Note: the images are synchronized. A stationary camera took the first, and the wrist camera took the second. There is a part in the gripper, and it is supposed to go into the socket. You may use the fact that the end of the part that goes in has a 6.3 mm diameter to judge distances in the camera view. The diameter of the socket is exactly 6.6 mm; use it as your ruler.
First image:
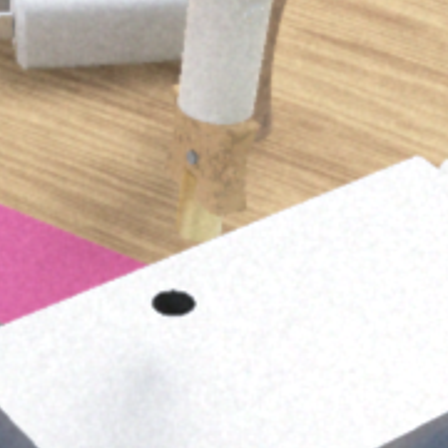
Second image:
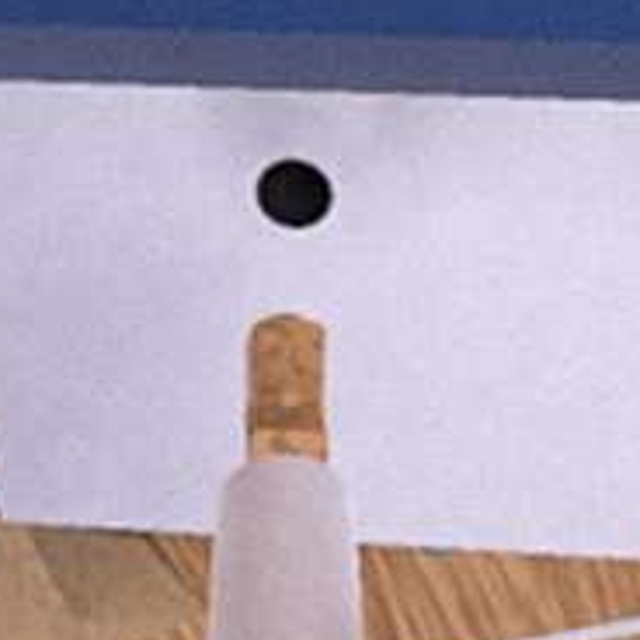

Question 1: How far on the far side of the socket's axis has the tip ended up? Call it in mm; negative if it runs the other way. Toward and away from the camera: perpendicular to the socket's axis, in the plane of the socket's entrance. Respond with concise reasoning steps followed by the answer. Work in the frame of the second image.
The second image: tip at (285, 343), socket at (294, 194)
The first image: tip at (197, 230), socket at (173, 303)
Let g be the gap along the axis, d the offset away from the second image's camera, and s the offset to the right in the second image
s ≈ 1.5 mm
In the second image it looks 11.2 mm out along the axis: 0.55 g + 0.84 d - 0.01 s = 11.2
In the first image it looks 10.1 mm out along the axis: 0.79 g - 0.55 d + 0.27 s = 10.1
Solving: g = 14.8 mm, d = 3.7 mm
=> 3.7
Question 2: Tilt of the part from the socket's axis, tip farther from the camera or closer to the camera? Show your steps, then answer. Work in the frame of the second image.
If it were straight, the part would be seen about 38° from end-on
It's seen about 37° from end-on
Its tail end leans 38 - 37 = 1° closer to the camera, so its tip points farther from the camera
=> farther
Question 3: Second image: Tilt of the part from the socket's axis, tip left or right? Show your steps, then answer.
Tip at (285, 343)
30 mm back along its center line: (285, 611)
If it were straight, that would be at (236, 612)
The difference has a component of 47.4 px right
At about 14.4 px/mm, that's 47.4 / 14.4 = 3.3 mm
Its tail end leans asin(3.3 / 30) = 6° that way, so its tip points left
=> left
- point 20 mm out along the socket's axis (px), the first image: (177, 187)
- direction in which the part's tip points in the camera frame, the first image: [-0.13, 0.88, 0.45]
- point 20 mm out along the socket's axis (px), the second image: (265, 342)
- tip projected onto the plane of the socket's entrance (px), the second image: (304, 236)
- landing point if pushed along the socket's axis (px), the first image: (194, 315)
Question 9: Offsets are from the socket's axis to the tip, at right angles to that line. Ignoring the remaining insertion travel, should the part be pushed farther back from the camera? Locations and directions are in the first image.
Yes.
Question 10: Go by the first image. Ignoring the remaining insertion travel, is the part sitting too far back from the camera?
No.
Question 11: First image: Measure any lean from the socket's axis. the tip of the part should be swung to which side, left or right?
right
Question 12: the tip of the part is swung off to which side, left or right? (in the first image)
left
